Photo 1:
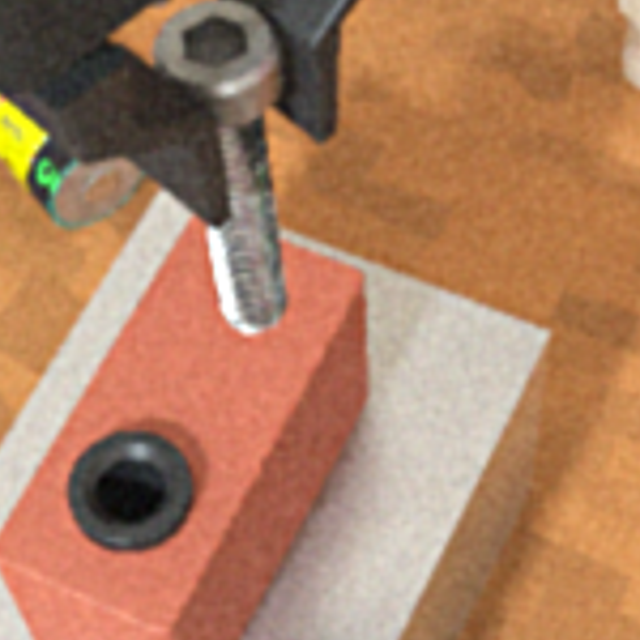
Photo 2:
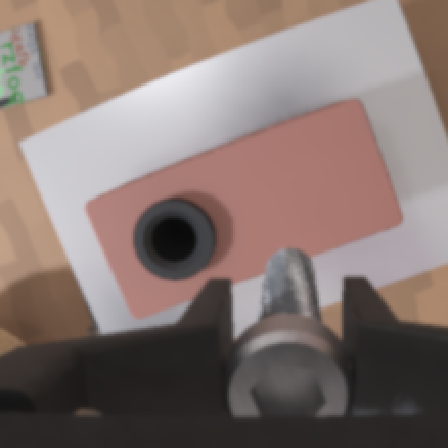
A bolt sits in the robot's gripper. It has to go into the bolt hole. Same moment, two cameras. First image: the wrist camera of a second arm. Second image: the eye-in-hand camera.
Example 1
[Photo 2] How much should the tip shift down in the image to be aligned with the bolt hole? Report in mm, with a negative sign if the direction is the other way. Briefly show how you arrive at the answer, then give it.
Tip at (289, 270), bolt hole at (173, 240)
Gap along the axis ≈ 27.6 mm
Pushed straight in, it lands at (289, 247)
Its miss has a component of 5.9 px down in the image
Scale that way ≈ 3.45 px/mm
Offset = 5.9 / 3.45 = 1.7 mm
Final answer: -1.7
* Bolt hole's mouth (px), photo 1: (128, 484)
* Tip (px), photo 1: (254, 305)
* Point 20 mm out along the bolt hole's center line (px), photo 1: (113, 434)
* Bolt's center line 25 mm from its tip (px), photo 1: (242, 226)
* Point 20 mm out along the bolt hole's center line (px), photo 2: (160, 256)
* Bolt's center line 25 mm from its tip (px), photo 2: (289, 299)
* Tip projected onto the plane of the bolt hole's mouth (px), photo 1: (265, 382)
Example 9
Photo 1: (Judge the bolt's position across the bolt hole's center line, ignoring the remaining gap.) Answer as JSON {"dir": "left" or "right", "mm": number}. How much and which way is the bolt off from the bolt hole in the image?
{"dir": "right", "mm": 29.2}
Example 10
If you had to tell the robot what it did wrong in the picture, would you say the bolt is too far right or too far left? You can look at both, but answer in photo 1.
I'd say it's too far right.
